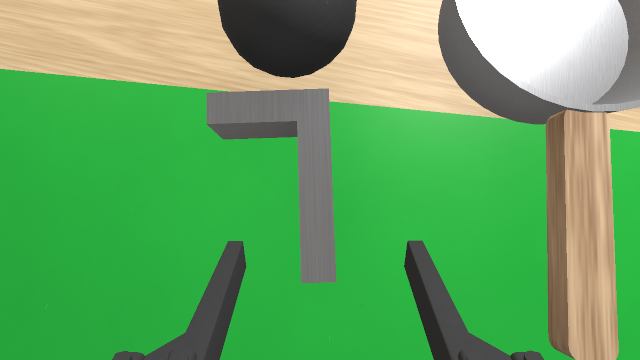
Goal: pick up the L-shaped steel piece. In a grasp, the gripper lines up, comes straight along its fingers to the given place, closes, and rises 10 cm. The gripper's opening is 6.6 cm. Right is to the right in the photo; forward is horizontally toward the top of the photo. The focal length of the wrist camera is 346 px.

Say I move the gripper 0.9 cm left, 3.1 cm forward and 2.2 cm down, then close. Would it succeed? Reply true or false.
false

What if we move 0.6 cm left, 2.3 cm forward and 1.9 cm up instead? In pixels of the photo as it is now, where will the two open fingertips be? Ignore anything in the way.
[219, 193] and [399, 192]

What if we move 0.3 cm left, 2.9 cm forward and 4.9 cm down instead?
[259, 196] and [377, 195]

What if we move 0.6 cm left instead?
[229, 254] and [389, 254]
